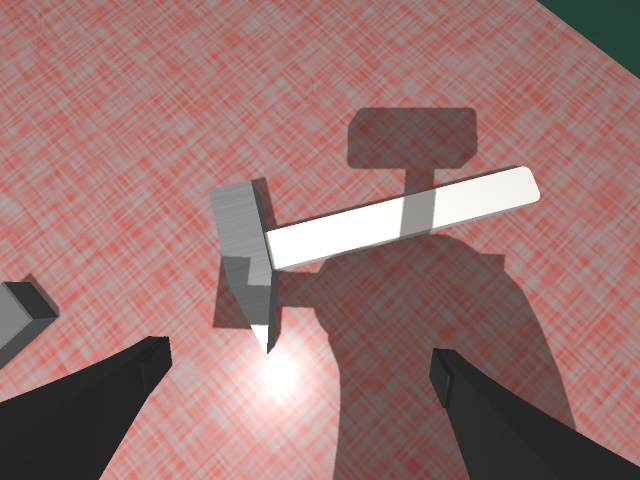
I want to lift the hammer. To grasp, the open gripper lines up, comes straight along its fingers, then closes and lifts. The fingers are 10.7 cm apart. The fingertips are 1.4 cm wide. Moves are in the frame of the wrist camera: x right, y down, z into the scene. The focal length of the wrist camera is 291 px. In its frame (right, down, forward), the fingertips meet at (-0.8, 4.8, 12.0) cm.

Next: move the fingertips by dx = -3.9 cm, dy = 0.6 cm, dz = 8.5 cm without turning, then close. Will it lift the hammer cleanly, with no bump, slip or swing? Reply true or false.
false
